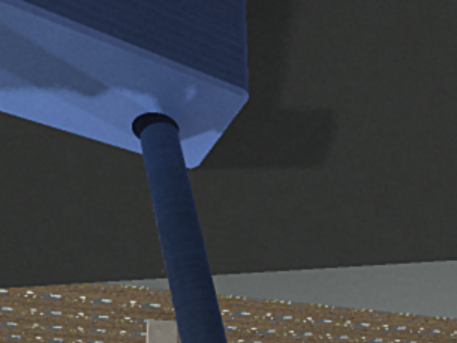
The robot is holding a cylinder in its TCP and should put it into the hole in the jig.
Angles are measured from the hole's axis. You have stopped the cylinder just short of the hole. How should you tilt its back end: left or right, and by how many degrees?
Left, 11°

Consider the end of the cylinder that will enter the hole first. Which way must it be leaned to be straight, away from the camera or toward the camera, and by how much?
Toward the camera, 4°

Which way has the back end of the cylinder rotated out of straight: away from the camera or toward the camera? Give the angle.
Toward the camera, 4°

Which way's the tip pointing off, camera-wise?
Away from the camera.

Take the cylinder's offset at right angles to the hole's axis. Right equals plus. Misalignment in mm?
1 mm

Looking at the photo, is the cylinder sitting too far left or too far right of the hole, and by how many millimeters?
Too far right, 1 mm

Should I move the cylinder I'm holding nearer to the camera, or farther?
I should move it nearer.

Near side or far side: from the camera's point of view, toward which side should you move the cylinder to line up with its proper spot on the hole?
Near side
